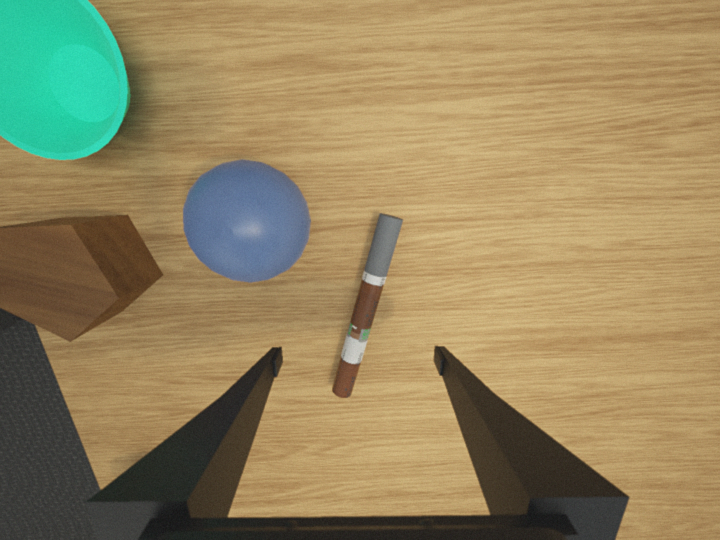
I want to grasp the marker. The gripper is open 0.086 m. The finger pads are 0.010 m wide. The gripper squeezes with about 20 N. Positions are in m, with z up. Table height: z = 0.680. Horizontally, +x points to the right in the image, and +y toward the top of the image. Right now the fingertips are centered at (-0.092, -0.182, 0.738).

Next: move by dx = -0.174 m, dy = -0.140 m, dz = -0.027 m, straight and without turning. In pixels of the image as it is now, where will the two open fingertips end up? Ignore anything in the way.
(79, 493) and (190, 492)

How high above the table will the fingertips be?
0.031 m

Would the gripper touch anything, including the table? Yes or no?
No

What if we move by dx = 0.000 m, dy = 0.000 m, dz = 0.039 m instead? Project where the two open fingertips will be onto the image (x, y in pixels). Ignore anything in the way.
(262, 402) and (454, 400)

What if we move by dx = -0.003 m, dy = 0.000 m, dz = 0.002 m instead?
(276, 356) and (429, 355)
